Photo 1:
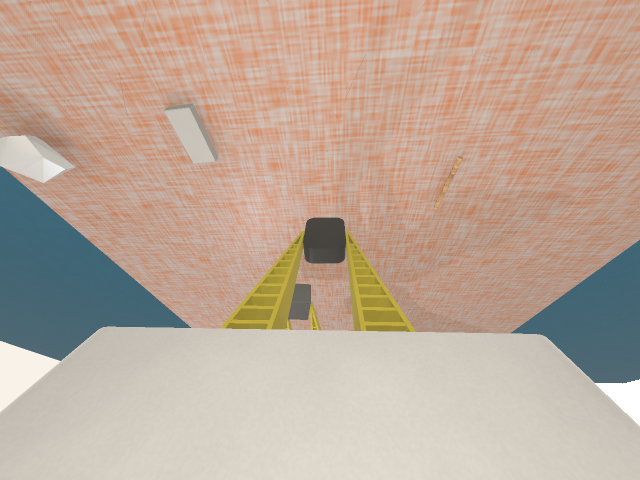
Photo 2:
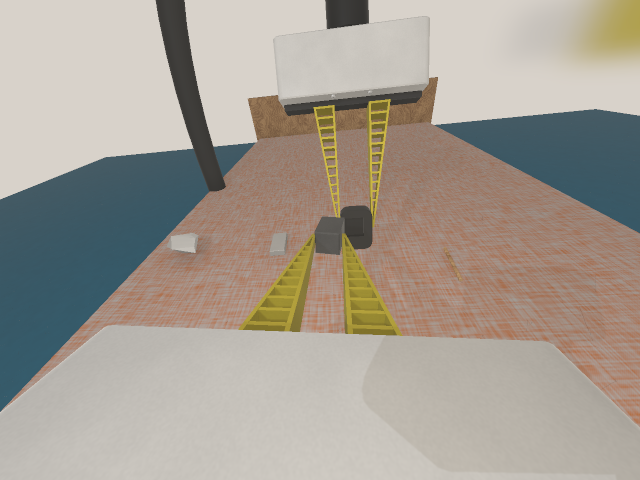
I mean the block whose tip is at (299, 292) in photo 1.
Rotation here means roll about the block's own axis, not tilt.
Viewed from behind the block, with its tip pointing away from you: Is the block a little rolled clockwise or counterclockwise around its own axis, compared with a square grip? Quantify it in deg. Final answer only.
Counterclockwise, 0.5°
